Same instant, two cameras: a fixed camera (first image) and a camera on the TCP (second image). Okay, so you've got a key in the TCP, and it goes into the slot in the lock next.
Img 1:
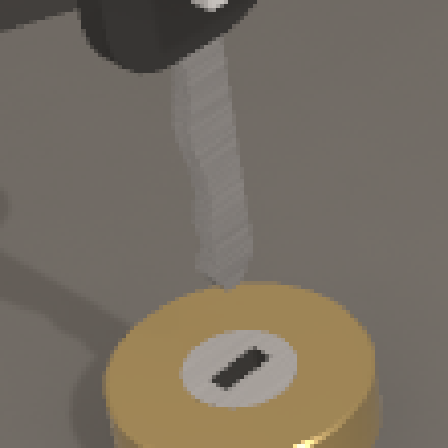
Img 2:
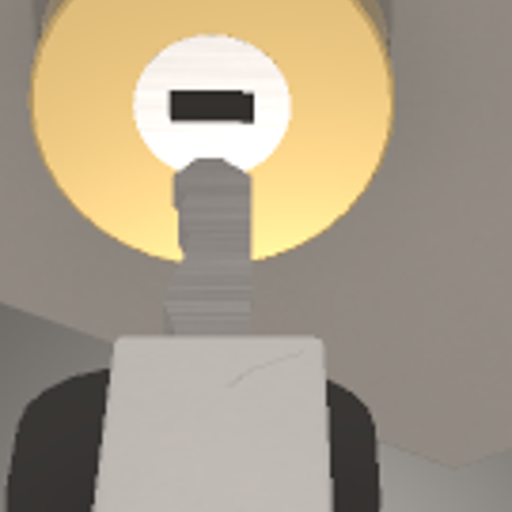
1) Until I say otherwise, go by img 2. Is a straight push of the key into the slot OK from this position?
Yes. It's lined up and straight, so guide it straight in.
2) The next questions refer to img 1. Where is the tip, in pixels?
[226, 282]
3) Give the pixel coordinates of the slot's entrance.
[240, 368]
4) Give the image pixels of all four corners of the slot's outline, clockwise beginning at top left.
[208, 379], [253, 346], [271, 357], [226, 390]
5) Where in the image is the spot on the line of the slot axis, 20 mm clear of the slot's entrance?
[217, 227]
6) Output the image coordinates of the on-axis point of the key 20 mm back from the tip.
[202, 133]
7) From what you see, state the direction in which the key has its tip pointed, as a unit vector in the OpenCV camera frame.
[-0.04, 0.74, 0.67]
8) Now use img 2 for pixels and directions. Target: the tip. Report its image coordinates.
[209, 173]
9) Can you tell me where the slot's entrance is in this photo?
[212, 106]
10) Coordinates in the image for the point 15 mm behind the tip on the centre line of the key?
[205, 267]
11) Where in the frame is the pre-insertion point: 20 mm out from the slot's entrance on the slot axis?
[205, 220]
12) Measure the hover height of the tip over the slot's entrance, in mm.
12.3 mm
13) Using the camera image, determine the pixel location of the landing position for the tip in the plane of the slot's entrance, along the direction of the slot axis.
[213, 105]
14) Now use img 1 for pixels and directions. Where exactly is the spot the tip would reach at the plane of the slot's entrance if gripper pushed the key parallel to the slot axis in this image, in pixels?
[240, 367]
